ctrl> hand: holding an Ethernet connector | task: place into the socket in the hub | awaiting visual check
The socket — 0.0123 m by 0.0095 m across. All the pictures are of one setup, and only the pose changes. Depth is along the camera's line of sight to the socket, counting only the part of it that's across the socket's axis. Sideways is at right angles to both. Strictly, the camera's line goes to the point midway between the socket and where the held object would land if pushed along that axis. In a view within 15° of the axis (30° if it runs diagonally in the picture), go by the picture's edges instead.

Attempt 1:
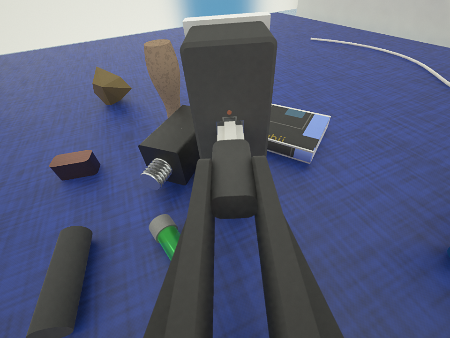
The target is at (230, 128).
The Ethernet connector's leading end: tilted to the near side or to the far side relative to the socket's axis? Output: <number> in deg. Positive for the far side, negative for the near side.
0
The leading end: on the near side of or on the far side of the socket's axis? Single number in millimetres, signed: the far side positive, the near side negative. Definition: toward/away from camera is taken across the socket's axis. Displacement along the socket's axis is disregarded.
0
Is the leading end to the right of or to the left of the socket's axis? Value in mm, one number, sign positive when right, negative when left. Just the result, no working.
0
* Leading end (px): (230, 131)
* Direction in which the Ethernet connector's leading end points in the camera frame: [-0.01, -0.69, 0.72]
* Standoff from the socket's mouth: 3 mm

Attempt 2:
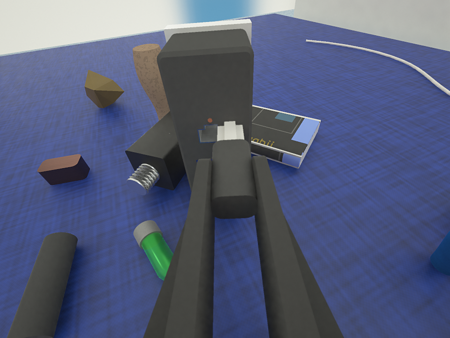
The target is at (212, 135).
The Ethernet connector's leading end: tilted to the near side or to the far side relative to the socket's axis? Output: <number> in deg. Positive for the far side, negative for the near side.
0
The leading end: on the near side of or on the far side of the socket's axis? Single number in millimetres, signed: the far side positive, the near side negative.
-3
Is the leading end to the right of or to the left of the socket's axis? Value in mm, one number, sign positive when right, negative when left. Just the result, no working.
9
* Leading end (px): (230, 131)
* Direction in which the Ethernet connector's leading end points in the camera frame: [-0.01, -0.69, 0.72]
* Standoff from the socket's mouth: 0 mm

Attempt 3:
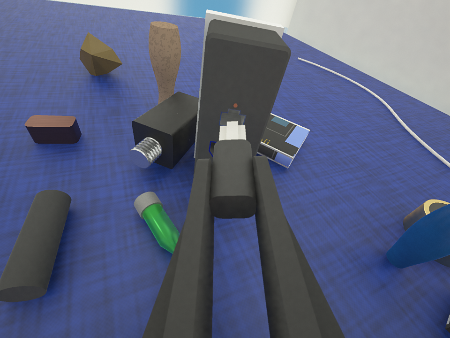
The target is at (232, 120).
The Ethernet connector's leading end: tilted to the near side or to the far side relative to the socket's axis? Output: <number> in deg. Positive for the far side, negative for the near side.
0
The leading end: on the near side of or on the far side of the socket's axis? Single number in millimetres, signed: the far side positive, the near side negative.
-2
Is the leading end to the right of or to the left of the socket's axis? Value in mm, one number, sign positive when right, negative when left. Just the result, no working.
0
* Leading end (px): (232, 131)
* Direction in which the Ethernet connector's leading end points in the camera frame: [0.03, -0.69, 0.72]
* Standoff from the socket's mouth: 13 mm

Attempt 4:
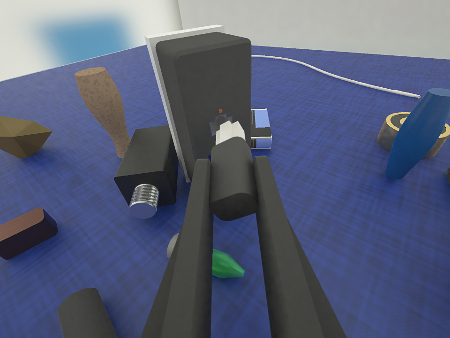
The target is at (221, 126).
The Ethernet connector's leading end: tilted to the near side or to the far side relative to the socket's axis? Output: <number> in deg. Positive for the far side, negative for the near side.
15
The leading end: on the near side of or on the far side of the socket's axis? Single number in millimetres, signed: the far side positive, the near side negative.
-3
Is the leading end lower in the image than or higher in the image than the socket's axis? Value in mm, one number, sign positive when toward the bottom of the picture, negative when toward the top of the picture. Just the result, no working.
-1
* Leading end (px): (230, 131)
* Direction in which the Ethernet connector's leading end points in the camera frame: [-0.01, -0.69, 0.72]
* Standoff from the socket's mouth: 11 mm

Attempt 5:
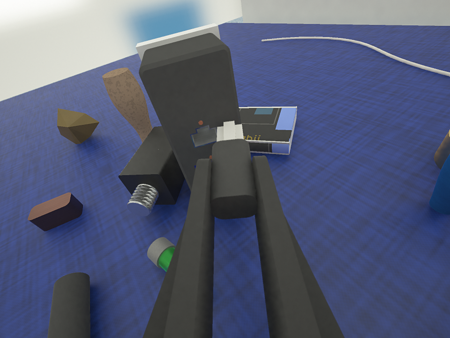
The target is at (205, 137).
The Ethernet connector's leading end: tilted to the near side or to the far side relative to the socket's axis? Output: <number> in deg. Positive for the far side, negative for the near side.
0
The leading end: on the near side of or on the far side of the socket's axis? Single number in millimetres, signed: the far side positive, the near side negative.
-1
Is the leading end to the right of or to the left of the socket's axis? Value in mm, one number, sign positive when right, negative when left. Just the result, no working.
13
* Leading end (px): (230, 131)
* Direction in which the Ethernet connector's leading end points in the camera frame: [-0.01, -0.69, 0.72]
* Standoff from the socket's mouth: 4 mm

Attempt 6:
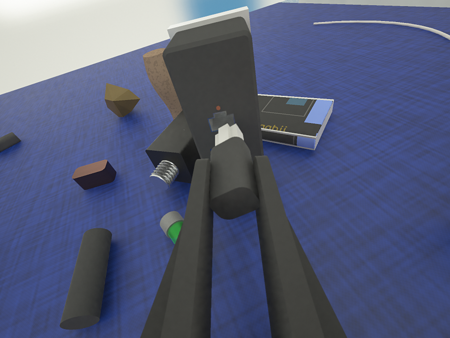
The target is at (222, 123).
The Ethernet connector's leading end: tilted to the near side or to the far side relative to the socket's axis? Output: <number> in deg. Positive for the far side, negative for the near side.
4
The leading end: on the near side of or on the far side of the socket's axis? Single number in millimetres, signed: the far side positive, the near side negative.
1
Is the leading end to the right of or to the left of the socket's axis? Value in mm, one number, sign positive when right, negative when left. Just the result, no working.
3
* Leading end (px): (228, 134)
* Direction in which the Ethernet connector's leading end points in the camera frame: [-0.03, -0.63, 0.77]
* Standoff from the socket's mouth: 8 mm

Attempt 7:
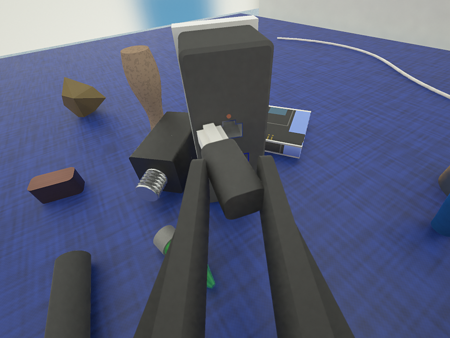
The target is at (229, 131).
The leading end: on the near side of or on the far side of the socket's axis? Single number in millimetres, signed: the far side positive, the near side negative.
-3
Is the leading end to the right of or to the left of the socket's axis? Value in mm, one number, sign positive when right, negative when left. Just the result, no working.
-10
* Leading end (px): (209, 133)
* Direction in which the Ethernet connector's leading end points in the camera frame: [-0.32, -0.64, 0.70]
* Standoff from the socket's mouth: 2 mm
